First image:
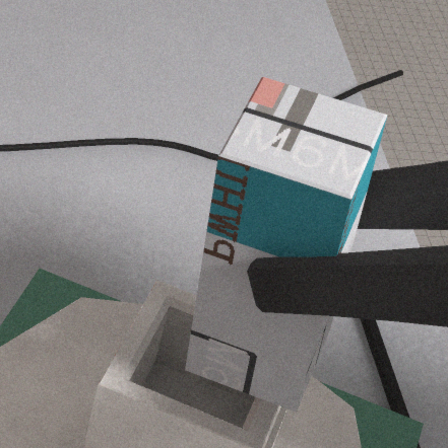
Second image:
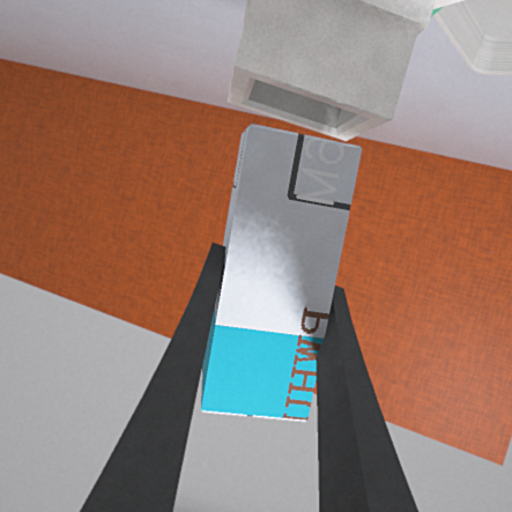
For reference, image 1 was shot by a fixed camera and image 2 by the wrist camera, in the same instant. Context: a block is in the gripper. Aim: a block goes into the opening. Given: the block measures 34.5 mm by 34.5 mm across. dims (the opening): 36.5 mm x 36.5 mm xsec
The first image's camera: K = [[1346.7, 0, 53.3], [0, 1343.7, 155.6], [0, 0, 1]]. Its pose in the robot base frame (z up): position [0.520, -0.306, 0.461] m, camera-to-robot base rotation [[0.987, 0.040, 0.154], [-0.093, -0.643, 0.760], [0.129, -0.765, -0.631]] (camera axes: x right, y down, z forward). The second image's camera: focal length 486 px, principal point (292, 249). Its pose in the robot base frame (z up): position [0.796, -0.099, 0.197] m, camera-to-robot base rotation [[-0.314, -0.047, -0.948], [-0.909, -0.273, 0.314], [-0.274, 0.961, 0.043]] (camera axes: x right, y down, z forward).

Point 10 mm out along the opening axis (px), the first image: (212, 338)
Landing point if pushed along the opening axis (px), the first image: (249, 377)
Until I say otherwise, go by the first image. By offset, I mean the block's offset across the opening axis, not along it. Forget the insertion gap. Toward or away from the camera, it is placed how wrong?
Too much toward the camera
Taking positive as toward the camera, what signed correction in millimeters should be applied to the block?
-1 mm
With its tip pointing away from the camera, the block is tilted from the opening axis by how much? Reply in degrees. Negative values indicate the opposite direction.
6
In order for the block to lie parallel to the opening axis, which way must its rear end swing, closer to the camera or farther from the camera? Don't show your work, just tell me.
Farther
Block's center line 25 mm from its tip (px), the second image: (283, 213)
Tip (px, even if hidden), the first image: (258, 350)
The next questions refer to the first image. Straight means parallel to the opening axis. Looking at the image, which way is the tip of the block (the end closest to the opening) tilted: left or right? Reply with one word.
right
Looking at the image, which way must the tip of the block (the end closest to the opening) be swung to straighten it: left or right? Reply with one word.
left
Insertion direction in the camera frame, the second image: [0.27, -0.96, -0.04]
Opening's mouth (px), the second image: (299, 110)
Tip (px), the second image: (297, 138)
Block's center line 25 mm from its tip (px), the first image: (270, 296)
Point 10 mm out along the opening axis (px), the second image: (292, 137)
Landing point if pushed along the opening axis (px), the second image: (307, 102)
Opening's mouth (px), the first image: (205, 360)
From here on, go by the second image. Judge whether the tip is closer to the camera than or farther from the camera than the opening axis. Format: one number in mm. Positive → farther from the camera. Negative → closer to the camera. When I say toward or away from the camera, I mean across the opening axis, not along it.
-14
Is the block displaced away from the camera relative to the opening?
No
